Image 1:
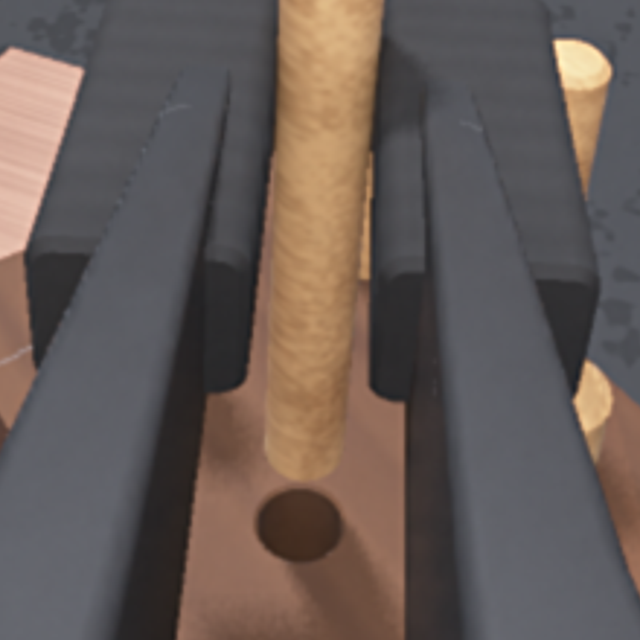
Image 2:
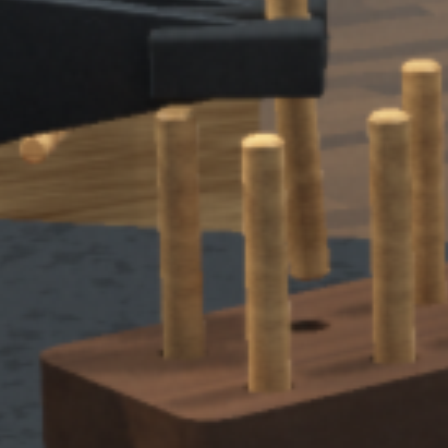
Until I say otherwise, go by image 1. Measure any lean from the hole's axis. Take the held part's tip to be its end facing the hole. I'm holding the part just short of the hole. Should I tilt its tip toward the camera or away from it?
Toward the camera.
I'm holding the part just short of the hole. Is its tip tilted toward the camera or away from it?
Away from the camera.
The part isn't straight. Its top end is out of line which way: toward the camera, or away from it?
toward
